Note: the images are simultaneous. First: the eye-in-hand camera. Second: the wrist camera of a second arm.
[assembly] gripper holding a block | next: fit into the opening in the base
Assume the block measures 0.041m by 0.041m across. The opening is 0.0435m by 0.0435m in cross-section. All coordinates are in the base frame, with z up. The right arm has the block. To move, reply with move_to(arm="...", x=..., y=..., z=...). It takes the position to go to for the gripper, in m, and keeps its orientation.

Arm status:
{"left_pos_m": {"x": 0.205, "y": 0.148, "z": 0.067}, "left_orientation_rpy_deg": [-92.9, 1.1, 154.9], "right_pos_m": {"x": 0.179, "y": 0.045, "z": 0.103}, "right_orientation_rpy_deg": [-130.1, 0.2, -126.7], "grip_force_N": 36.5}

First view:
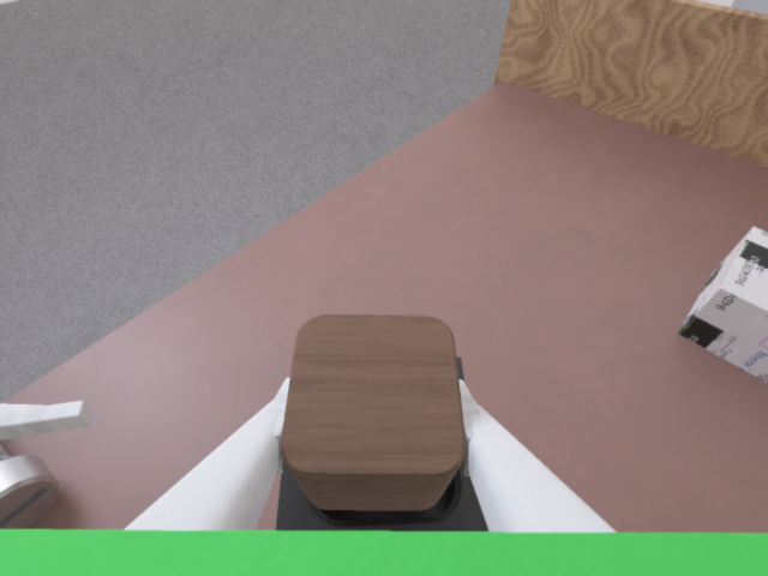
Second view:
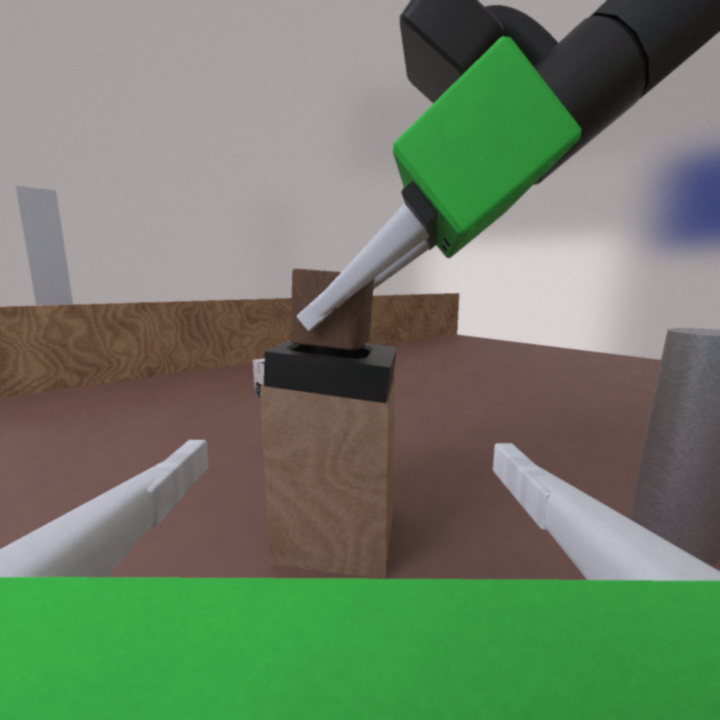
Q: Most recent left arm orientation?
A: [-92.9, 1.1, 154.9]
